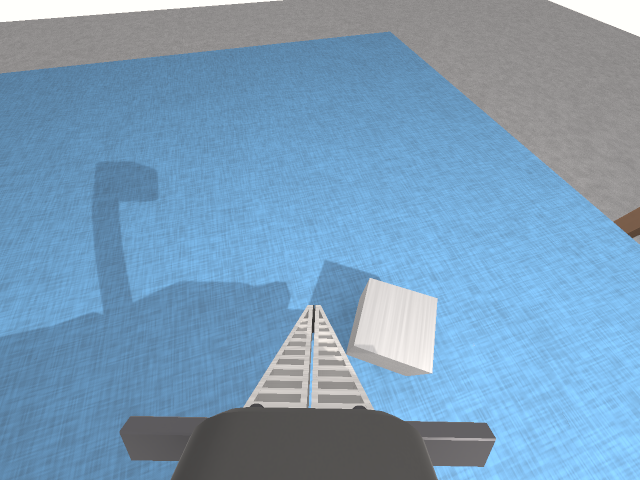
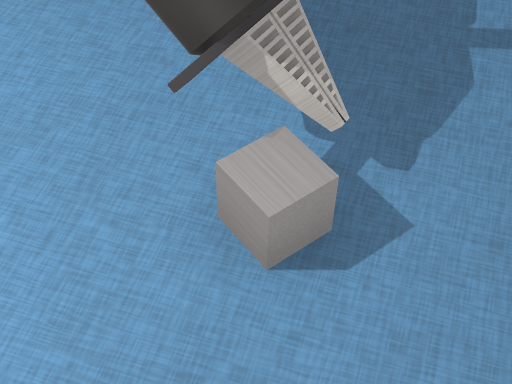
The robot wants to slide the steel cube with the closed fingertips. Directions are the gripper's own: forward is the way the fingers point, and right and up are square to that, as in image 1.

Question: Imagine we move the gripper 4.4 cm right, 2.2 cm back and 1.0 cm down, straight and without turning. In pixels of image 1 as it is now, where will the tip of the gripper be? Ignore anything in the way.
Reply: [387, 350]

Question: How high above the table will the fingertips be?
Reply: 4.5 cm

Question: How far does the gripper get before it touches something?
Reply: About 1.9 cm

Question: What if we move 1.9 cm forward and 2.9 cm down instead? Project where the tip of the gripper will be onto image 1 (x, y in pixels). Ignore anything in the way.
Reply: [314, 326]

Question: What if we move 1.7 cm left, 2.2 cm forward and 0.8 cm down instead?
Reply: [292, 301]

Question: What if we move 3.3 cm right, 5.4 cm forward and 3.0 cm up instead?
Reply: [355, 241]
